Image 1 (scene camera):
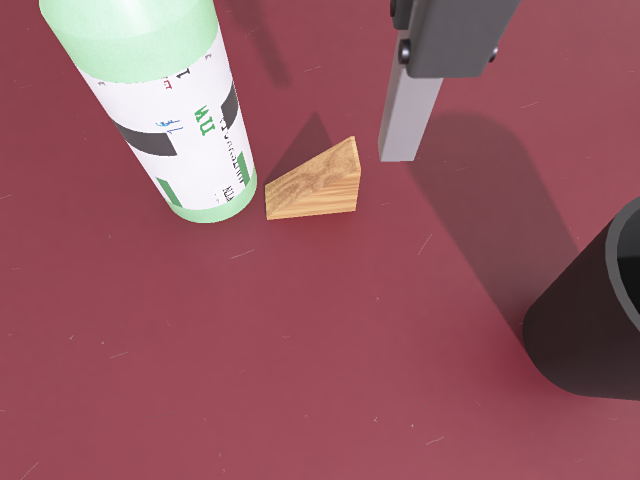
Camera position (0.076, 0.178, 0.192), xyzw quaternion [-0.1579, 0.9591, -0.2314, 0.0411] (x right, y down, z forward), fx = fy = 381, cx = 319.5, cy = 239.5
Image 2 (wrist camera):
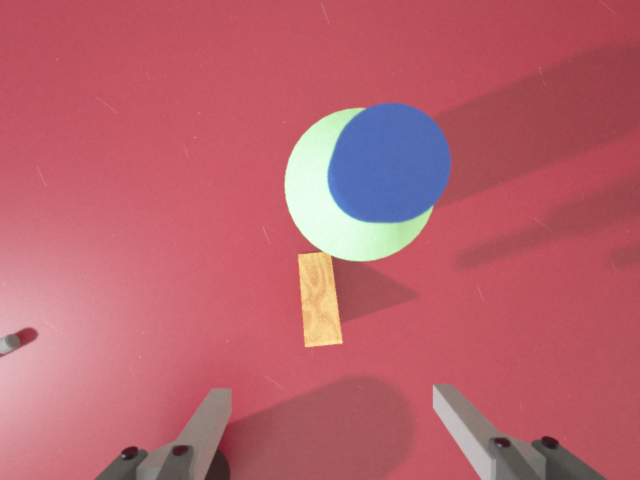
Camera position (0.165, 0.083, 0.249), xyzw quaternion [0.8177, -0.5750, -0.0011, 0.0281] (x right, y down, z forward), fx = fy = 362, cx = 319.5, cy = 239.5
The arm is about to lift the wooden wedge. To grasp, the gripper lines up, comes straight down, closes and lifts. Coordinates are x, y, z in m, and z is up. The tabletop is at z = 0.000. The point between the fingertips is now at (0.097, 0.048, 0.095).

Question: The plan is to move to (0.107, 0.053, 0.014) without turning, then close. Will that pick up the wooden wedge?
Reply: Yes.

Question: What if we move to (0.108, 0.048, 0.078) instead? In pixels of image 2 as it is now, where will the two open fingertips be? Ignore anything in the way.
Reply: (246, 362) and (429, 358)

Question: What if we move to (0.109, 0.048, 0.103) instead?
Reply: (237, 381) and (449, 377)

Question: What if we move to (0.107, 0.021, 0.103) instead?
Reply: (296, 409) and (507, 404)
